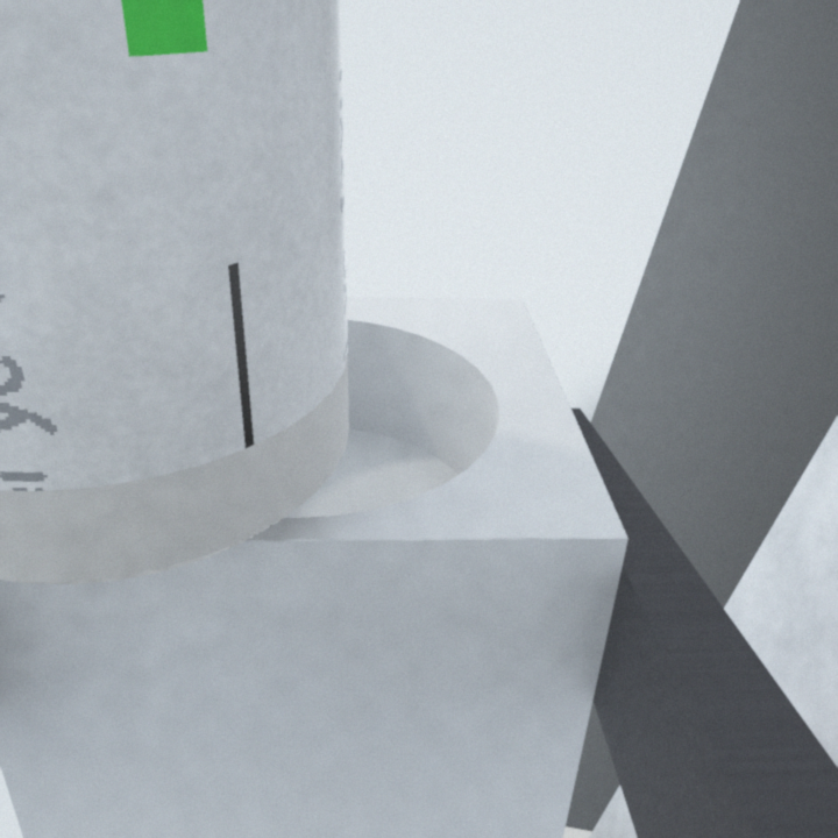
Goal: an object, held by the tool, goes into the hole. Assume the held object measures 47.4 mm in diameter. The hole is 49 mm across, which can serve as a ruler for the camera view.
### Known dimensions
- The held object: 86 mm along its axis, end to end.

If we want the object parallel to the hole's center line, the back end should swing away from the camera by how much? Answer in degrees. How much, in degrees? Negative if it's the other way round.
-1
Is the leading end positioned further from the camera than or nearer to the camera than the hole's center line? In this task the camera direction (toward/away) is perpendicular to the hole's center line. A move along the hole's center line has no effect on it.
nearer
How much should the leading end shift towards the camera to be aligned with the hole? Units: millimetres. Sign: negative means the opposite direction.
-11.8
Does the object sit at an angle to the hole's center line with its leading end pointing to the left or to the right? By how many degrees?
right, 1°
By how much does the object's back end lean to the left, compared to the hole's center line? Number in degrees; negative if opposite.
1
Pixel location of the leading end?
(127, 448)
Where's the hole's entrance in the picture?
(304, 398)
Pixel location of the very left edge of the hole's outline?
(99, 413)
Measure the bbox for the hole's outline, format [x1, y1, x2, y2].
[99, 317, 499, 516]
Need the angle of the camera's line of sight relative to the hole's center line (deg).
60°
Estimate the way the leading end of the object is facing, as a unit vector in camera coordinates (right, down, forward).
[-0.02, 0.86, 0.50]
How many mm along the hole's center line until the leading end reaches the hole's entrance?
2.3 mm
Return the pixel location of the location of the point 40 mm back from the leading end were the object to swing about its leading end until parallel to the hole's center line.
(64, 43)
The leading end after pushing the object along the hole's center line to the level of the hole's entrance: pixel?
(130, 465)
